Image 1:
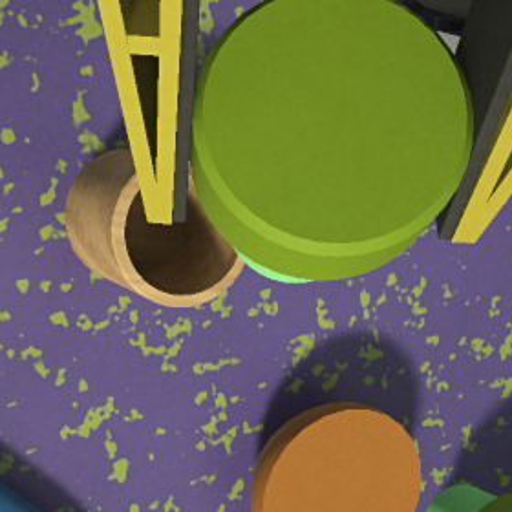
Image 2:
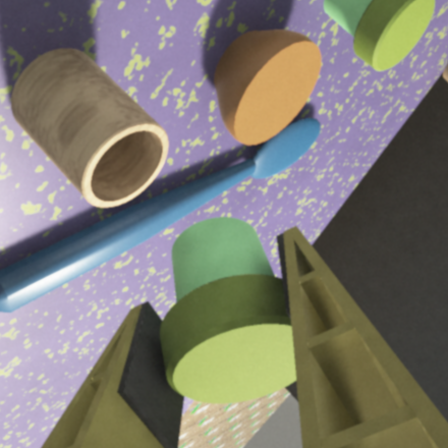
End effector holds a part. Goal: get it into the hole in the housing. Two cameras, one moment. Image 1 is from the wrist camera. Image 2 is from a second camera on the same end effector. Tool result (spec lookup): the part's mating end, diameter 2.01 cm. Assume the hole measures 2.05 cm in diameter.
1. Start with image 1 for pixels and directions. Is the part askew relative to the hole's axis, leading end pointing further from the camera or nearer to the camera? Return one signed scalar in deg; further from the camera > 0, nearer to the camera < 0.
24

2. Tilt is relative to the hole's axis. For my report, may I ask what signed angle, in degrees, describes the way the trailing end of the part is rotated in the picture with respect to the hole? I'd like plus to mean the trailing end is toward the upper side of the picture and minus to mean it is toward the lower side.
+19°

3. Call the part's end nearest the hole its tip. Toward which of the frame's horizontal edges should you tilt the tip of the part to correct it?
Toward the top edge

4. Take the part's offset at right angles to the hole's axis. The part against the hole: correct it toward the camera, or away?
toward the camera

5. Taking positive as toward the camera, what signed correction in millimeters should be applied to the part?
+1 mm
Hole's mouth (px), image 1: [185, 231]
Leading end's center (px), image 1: [294, 213]
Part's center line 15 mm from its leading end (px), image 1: [313, 167]
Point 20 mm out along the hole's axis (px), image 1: [236, 245]
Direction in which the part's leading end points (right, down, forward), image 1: [-0.03, 0.10, 0.99]
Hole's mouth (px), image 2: [127, 167]
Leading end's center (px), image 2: [215, 248]
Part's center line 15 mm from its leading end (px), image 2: [230, 306]
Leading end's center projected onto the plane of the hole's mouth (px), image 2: [121, 152]
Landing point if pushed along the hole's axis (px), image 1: [199, 196]

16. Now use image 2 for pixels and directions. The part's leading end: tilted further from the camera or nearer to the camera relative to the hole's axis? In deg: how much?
Further, 22°

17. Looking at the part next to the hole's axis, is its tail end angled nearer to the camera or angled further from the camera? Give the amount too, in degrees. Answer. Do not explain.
Nearer, 22°
